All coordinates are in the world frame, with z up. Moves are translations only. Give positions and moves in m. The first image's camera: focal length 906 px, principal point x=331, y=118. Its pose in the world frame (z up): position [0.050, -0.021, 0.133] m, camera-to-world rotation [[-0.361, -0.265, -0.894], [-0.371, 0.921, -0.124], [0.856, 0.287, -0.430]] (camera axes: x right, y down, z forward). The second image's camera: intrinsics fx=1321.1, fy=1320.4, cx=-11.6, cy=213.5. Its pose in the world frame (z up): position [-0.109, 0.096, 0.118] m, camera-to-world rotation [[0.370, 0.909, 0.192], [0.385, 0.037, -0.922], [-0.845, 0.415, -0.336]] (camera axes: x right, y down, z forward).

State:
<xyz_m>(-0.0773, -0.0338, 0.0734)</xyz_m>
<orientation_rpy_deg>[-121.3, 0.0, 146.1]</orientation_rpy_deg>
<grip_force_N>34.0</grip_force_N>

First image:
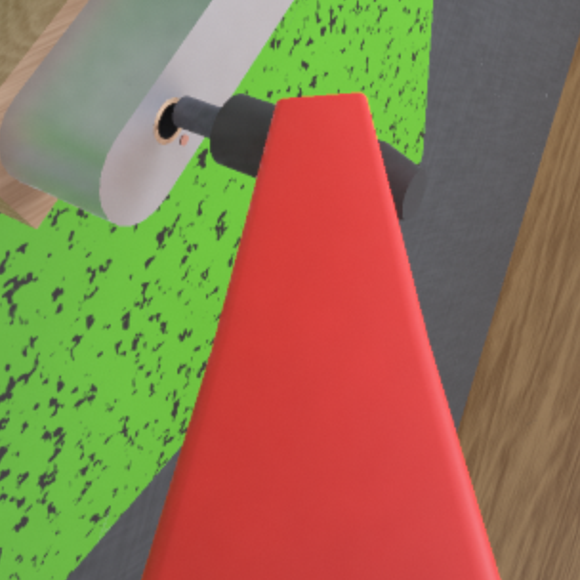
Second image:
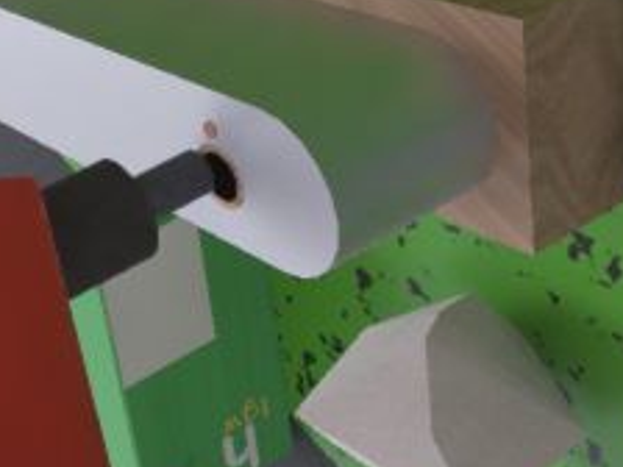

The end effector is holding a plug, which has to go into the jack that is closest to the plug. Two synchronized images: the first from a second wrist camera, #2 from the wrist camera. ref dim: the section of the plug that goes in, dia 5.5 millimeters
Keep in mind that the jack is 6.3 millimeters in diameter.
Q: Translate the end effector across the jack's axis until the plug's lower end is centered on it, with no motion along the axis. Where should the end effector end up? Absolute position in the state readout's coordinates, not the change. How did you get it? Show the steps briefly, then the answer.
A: Now at (-0.0773, -0.0338, 0.0734)
Move by (0.0010, 0.0023, 0.0000)
x: -0.0773 + 0.0010 = -0.0763
y: -0.0338 + 0.0023 = -0.0315
z: 0.0734 + 0.0000 = 0.0734
Answer: (-0.0763, -0.0315, 0.0734)
